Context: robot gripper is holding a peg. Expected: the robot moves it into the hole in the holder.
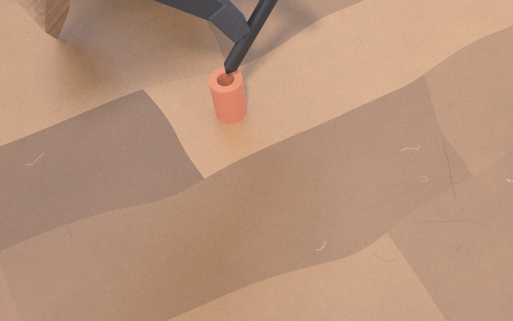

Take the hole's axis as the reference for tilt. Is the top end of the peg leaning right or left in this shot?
Right.
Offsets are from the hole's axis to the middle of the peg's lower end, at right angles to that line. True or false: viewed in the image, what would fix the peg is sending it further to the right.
False
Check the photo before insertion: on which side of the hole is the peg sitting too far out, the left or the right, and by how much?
The right, 0.8 mm
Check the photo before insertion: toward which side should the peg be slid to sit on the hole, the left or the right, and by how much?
The left, 0.8 mm
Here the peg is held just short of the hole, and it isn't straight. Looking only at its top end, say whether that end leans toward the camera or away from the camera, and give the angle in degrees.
Away from the camera, 5°
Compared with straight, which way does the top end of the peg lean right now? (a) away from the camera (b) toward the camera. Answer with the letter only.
a
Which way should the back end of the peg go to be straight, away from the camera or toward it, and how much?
Toward the camera, 5 degrees.
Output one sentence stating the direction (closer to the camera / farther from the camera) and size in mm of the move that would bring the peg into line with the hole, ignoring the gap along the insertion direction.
Move it 0.9 mm closer to the camera.
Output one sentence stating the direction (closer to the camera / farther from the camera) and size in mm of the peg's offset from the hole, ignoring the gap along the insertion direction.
The peg is 0.9 mm farther from the camera.
